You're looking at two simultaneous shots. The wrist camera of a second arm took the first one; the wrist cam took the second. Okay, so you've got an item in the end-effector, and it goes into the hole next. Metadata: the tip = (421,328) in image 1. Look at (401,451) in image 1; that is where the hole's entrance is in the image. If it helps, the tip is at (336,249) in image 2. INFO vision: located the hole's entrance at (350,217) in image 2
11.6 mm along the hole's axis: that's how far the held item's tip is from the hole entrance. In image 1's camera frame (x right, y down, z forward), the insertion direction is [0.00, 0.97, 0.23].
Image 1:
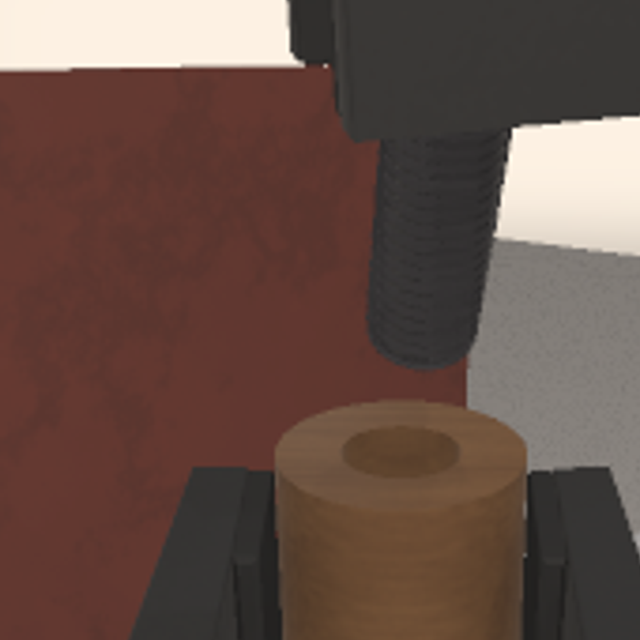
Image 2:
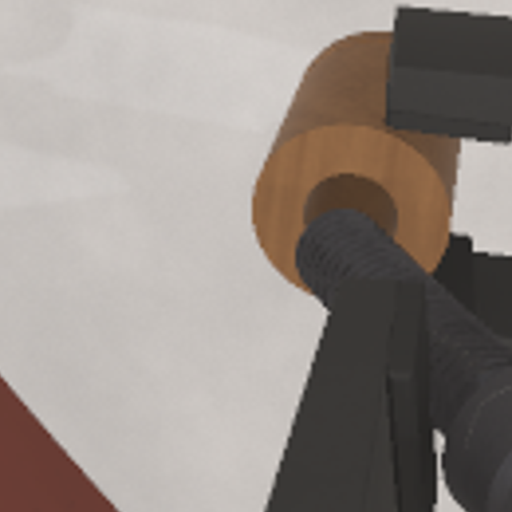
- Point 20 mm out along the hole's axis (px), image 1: (400,237)
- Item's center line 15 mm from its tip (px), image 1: (436,208)
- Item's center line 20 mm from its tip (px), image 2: (421,336)
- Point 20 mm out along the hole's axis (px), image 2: (327,303)
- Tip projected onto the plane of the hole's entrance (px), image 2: (349,202)
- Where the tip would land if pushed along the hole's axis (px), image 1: (421,449)
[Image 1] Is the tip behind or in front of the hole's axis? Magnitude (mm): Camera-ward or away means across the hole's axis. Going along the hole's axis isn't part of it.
0.4 mm behind
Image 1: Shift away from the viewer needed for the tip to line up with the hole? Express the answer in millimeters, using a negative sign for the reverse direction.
-0.4
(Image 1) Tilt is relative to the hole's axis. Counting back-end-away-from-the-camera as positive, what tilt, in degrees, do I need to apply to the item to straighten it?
30 degrees
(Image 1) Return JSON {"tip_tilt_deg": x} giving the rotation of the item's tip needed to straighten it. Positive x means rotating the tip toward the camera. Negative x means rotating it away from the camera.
{"tip_tilt_deg": 30}
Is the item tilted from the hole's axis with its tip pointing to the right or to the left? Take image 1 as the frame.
Left
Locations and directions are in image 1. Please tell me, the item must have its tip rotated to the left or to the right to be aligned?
To the right.
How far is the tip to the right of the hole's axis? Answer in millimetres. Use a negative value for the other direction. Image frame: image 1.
1.8
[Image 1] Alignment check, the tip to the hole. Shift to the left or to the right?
Left
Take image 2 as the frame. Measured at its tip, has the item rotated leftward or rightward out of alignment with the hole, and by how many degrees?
Leftward, 29°
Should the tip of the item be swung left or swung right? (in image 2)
It should be swung right.
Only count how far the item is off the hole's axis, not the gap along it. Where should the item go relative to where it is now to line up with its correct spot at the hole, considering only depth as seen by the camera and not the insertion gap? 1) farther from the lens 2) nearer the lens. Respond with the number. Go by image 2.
1
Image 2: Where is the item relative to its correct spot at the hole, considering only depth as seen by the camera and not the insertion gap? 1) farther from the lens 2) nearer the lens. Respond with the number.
2
